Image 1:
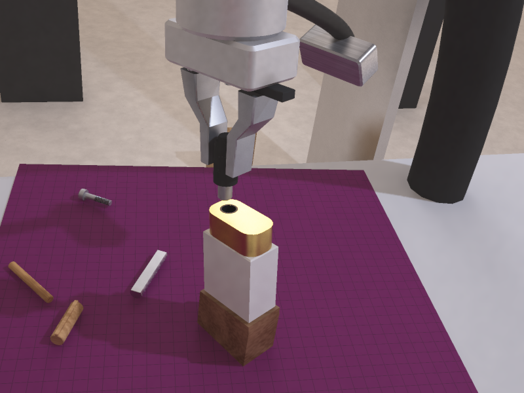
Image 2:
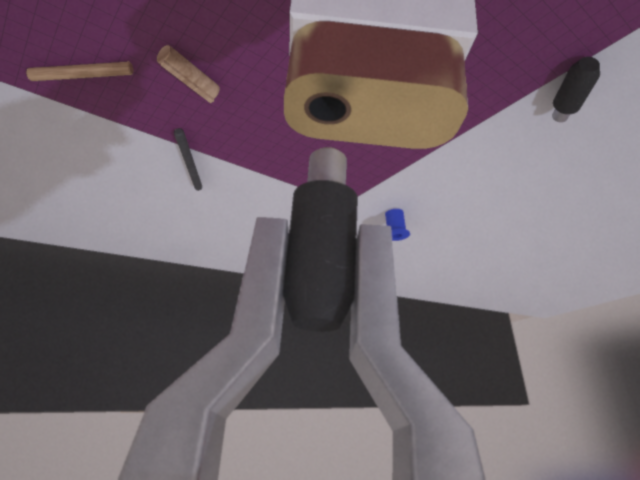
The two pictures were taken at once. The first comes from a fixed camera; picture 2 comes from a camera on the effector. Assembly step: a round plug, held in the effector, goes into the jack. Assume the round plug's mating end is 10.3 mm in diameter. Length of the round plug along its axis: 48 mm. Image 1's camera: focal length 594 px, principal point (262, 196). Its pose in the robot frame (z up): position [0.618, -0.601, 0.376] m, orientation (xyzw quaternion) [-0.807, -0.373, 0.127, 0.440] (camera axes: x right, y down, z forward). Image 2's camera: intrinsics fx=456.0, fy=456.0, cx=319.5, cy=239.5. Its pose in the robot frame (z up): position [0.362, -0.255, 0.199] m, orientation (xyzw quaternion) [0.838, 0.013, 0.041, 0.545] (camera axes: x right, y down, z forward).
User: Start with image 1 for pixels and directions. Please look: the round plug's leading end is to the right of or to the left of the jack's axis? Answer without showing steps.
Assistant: Left
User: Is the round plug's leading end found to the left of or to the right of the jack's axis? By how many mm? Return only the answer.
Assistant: Left, 3 mm
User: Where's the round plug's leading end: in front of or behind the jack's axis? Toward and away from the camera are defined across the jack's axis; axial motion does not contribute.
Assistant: In front
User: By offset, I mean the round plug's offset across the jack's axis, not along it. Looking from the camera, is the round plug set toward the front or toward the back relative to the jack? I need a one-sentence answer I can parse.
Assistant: It is set toward the front.
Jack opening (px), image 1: (228, 208)
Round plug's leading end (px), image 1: (224, 198)
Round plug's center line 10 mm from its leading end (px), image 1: (225, 185)
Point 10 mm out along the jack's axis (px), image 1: (228, 197)
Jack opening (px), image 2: (327, 109)
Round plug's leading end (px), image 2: (328, 155)
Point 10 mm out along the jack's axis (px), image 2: (325, 138)
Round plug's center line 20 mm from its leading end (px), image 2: (323, 217)
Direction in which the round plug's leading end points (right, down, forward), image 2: [0.07, -0.89, 0.44]
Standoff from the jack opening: 12 mm
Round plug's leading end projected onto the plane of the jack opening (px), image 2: (331, 121)
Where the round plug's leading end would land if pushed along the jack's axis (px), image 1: (224, 212)
